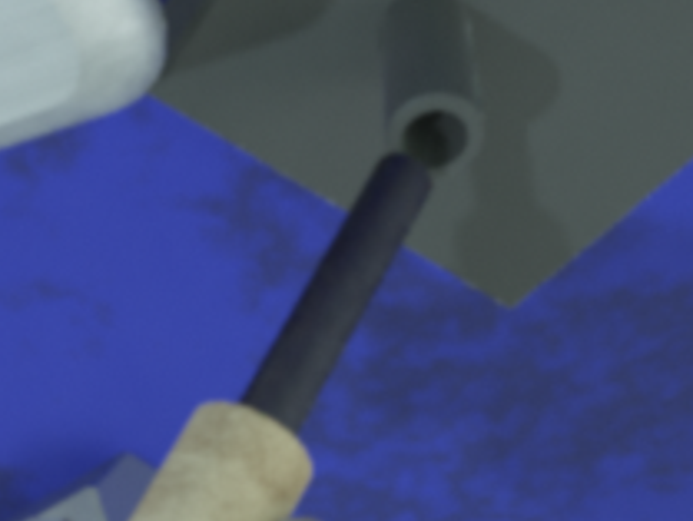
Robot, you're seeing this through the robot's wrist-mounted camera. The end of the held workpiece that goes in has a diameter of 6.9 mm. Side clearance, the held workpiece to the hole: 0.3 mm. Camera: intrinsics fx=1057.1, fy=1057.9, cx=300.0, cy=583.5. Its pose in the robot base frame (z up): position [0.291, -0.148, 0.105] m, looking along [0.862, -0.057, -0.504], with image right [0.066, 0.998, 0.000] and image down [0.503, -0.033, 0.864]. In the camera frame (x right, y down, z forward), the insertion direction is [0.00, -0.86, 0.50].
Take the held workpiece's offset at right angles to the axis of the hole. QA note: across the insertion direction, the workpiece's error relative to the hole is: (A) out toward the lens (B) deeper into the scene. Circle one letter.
B

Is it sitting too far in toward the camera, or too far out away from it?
Too far out away from it

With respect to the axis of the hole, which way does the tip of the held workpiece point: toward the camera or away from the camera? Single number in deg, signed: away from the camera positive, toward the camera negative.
-3

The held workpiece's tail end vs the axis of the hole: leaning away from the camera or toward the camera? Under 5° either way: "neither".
neither

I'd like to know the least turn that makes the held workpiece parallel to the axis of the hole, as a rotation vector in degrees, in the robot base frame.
[-26, -5, 0]

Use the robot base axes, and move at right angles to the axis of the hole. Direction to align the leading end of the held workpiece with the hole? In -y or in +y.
+y

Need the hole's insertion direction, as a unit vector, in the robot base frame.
[0.00, 0.00, -1.00]

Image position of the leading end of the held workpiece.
(403, 178)

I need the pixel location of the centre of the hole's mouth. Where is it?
(434, 140)

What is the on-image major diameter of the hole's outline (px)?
70

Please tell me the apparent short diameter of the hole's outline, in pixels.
58

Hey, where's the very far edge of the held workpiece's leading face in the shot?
(406, 202)

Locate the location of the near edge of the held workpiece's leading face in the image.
(400, 153)

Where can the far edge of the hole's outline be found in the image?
(436, 168)

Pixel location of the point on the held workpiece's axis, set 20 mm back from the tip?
(328, 311)

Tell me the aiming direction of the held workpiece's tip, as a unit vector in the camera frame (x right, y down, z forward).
[0.43, -0.83, 0.35]

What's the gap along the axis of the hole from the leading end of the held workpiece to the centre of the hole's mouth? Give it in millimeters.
1.7 mm

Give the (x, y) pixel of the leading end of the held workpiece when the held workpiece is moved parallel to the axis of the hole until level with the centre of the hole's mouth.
(403, 168)

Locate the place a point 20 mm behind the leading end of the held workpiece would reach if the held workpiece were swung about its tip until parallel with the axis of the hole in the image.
(413, 309)
